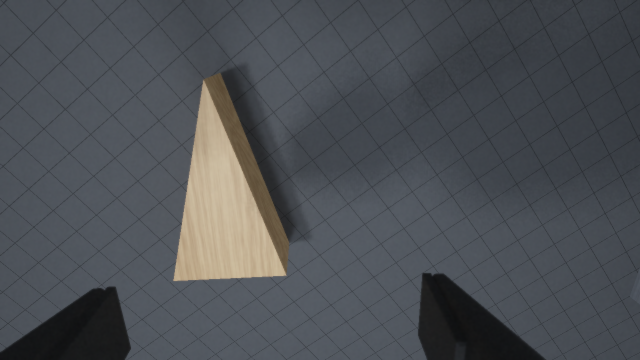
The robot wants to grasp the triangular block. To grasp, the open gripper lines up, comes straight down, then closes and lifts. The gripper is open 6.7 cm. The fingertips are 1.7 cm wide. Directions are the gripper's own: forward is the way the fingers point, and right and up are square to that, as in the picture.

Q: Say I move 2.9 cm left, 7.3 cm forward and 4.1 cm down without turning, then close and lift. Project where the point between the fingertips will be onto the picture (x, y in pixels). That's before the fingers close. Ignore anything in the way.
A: (228, 281)

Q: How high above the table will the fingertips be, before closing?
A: 1.6 cm

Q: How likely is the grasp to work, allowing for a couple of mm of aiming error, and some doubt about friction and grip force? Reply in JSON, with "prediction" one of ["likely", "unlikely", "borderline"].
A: {"prediction": "unlikely"}
